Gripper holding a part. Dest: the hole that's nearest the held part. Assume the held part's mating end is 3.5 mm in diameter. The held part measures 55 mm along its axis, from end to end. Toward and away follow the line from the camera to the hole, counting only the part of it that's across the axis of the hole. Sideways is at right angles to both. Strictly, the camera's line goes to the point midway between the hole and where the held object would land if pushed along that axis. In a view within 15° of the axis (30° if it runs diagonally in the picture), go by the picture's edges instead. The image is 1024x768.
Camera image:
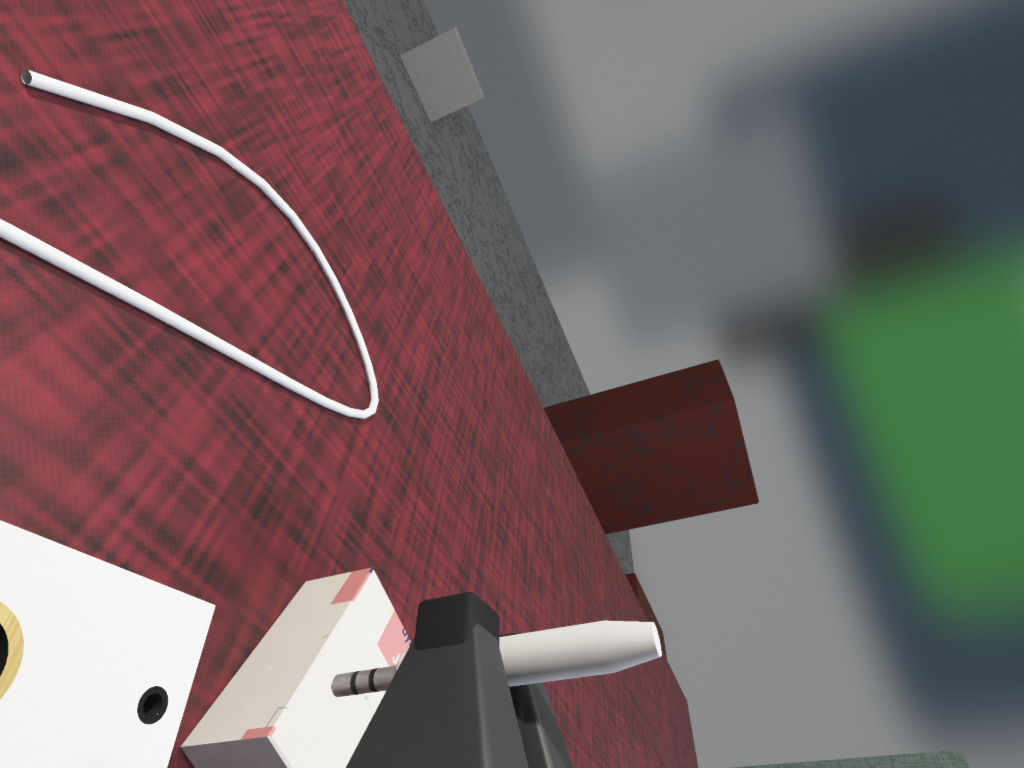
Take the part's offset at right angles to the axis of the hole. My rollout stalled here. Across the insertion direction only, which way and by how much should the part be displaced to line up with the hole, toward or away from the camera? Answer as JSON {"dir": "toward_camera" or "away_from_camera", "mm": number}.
{"dir": "toward_camera", "mm": 1.7}
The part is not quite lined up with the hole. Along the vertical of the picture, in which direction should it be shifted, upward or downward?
Upward
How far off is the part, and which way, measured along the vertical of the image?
1.2 mm toward the bottom
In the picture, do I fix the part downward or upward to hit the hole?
Fix it upward in the picture.
